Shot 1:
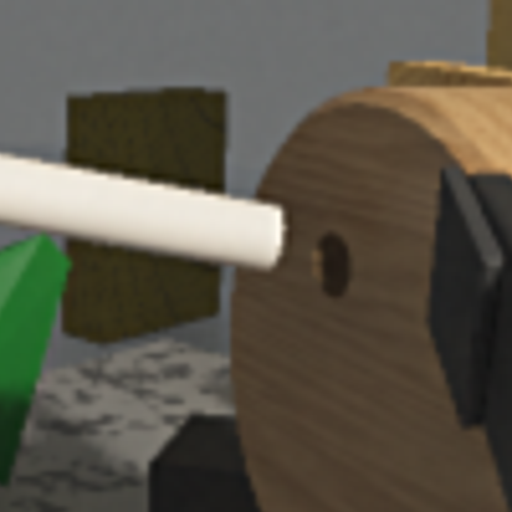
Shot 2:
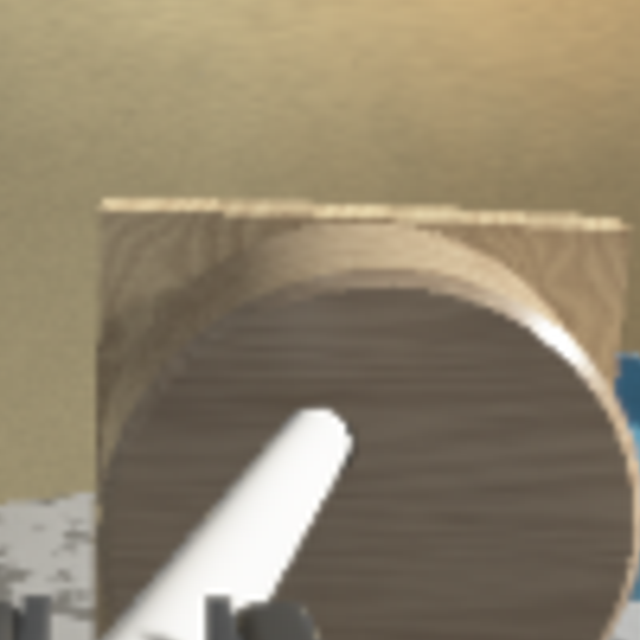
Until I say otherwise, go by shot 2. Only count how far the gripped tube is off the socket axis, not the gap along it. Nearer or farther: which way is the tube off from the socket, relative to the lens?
Nearer
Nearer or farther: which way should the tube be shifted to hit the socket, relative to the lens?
Farther
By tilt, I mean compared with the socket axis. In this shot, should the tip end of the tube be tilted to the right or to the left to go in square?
It should be tilted to the left.
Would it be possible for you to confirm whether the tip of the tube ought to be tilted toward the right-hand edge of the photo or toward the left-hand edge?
It ought to be tilted toward the left-hand edge.
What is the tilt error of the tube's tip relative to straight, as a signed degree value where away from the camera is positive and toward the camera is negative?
+14°
